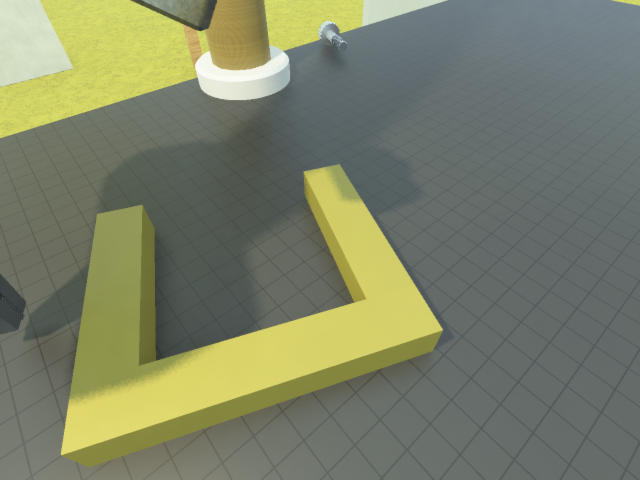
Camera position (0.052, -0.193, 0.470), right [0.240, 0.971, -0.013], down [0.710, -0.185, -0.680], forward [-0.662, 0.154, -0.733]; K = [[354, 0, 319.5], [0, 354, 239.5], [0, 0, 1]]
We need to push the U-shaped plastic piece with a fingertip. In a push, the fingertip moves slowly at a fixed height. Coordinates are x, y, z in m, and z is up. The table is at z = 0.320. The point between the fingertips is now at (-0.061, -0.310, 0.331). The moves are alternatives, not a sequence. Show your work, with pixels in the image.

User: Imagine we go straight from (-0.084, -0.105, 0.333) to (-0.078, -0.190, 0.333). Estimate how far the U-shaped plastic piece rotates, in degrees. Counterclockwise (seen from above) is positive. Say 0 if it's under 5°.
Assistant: Center of mass: (252, 297)
Path: (415, 206) to (270, 242)
Looking along the push, its line passes 0.029 m right of the center of mass.
Pushing on the right turns it counterclockwise.
Answer: 12

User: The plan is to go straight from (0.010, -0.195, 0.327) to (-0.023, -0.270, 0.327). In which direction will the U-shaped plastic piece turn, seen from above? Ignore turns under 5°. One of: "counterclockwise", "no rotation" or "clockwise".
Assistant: Center of mass: (252, 297)
Path: (292, 420) to (96, 385)
Looking along the push, its line passes 0.049 m left of the center of mass.
Pushing on the left turns it clockwise.
Answer: clockwise

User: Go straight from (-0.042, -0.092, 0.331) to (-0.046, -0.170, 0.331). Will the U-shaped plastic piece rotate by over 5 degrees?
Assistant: Center of mass: (252, 297)
Path: (472, 258) to (321, 283)
Looking along the push, its line passes 0.001 m right of the center of mass.
That leaves almost no lever to turn it.
Answer: No

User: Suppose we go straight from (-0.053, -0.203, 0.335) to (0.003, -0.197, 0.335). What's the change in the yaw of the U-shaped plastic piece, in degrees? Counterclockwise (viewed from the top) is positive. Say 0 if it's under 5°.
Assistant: Center of mass: (252, 297)
Path: (249, 282) to (284, 396)
Looking along the push, its line passes 0.001 m left of the center of mass.
That leaves almost no lever to turn it.
Answer: 0
